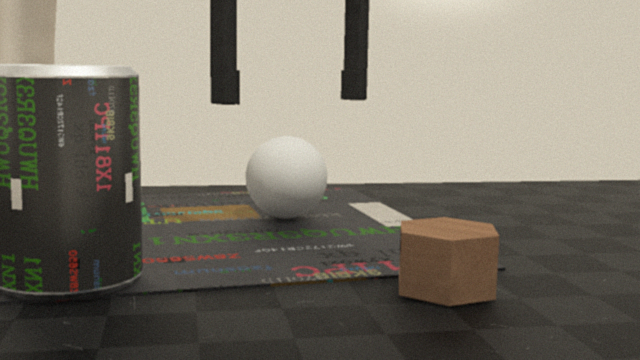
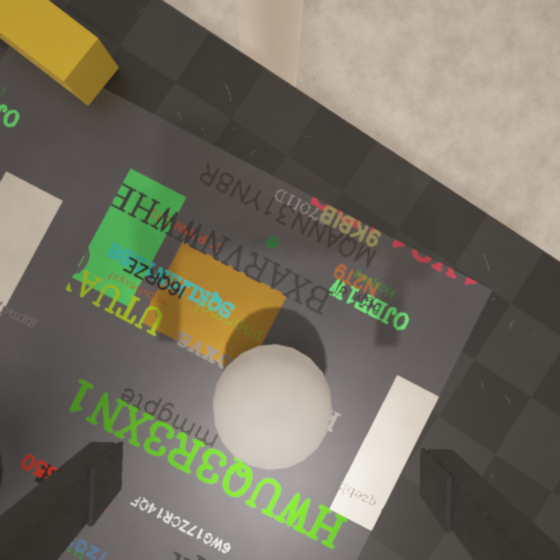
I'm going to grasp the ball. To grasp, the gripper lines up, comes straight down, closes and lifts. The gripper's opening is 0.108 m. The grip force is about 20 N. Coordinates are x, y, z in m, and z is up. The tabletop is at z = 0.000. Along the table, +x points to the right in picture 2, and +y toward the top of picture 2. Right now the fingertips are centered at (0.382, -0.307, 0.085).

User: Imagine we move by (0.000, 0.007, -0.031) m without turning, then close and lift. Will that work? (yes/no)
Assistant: no

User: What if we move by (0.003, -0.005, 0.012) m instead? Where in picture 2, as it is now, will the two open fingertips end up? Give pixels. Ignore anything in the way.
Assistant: (118, 496) and (442, 502)

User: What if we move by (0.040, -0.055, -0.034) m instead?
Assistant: (241, 555) and (481, 559)

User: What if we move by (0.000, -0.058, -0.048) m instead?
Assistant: (161, 540) and (383, 544)

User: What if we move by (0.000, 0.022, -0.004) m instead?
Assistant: (128, 401) and (414, 407)

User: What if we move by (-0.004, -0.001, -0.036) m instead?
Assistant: (145, 430) and (380, 435)

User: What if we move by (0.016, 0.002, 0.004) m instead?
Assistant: (164, 465) and (469, 471)

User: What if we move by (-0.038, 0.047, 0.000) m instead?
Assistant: (18, 335) and (314, 342)
